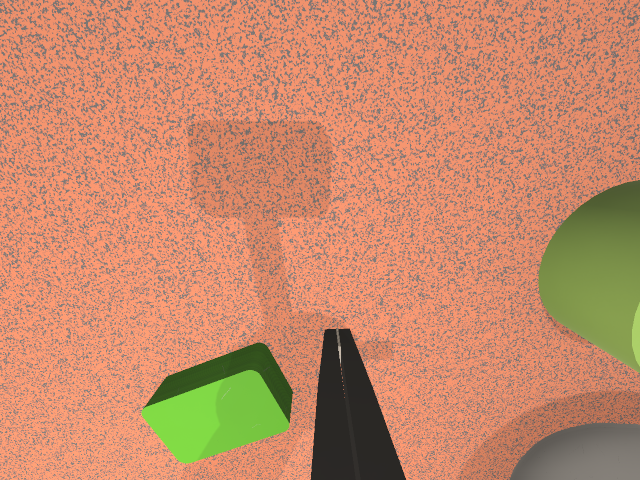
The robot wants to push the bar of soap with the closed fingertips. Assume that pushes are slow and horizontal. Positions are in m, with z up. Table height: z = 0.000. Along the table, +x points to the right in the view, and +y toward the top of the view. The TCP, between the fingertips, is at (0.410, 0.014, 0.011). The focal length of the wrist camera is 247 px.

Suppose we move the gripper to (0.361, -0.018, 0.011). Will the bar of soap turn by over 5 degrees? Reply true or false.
false

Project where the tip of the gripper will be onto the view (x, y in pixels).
(260, 379)

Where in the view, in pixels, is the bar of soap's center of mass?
(223, 402)

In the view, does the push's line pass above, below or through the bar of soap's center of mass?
Through it

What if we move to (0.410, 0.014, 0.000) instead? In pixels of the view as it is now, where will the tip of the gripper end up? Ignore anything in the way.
(335, 325)

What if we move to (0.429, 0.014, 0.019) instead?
(370, 344)

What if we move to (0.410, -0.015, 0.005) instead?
(335, 366)

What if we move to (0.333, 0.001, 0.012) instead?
(212, 355)

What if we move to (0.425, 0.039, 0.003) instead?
(361, 291)

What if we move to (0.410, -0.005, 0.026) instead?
(338, 380)

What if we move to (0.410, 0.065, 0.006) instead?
(337, 253)
